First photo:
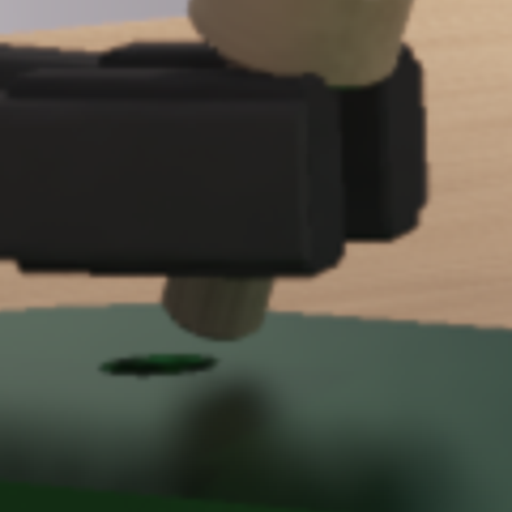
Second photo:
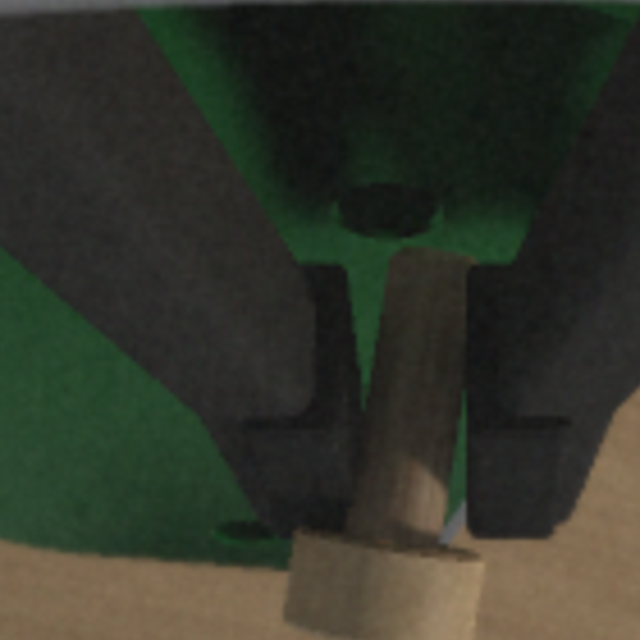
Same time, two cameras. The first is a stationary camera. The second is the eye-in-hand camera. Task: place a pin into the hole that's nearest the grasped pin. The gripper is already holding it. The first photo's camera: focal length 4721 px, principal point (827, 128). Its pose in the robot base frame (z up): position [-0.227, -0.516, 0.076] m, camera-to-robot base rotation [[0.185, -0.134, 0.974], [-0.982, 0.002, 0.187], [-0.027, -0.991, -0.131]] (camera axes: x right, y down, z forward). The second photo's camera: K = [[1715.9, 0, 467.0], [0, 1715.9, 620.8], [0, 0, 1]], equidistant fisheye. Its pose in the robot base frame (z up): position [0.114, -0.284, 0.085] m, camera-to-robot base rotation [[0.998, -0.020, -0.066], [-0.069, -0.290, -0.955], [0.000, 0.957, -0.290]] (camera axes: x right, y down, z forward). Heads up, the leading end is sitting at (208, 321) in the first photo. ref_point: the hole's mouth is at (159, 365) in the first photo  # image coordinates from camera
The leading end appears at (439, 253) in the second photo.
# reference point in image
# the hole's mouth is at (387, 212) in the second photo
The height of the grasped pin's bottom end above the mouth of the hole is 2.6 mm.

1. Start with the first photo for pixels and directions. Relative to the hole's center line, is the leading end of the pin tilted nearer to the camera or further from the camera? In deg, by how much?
18.1° further

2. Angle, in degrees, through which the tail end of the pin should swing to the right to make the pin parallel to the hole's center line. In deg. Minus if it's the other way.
-16.5

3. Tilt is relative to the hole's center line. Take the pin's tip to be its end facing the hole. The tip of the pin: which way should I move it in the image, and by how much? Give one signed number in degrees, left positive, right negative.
-16.5°

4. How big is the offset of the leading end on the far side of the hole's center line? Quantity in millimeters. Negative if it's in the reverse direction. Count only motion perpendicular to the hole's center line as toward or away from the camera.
3

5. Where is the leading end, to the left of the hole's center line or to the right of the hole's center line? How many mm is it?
4 mm right

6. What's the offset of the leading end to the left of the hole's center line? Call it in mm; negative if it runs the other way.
-4
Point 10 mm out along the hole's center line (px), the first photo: (153, 230)
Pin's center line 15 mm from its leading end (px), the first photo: (260, 143)
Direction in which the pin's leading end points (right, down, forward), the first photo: [-0.30, 0.88, 0.37]
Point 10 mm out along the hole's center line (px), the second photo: (385, 322)
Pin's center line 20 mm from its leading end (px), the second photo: (398, 497)
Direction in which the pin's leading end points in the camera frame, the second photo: [0.16, -0.98, -0.10]
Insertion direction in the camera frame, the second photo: [0.00, -0.96, 0.29]
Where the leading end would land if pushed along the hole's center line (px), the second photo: (439, 226)
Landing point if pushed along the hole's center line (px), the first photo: (210, 355)
